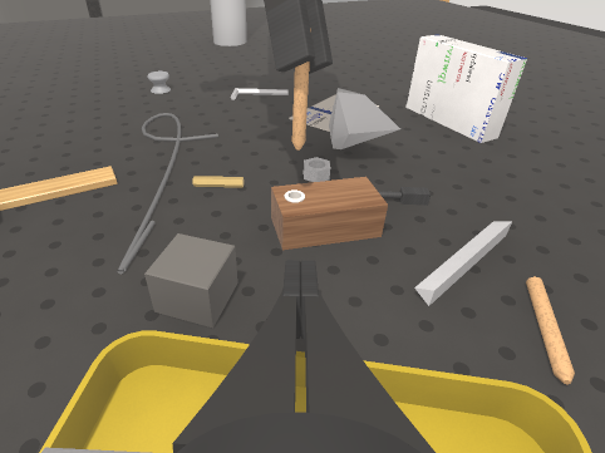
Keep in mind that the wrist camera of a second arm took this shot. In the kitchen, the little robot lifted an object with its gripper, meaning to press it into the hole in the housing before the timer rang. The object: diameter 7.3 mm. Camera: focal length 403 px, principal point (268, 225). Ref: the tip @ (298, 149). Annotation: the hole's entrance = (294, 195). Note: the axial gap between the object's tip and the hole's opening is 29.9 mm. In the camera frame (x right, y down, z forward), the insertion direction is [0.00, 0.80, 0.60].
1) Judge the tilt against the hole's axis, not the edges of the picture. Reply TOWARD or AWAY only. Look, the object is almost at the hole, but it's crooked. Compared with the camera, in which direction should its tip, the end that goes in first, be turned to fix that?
AWAY
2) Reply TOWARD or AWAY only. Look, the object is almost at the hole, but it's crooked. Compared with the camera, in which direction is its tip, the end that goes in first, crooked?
TOWARD
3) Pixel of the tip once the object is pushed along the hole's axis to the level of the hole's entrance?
(296, 195)
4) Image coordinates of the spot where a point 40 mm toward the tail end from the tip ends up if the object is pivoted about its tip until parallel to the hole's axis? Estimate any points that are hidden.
(301, 74)
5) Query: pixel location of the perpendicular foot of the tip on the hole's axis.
(296, 149)
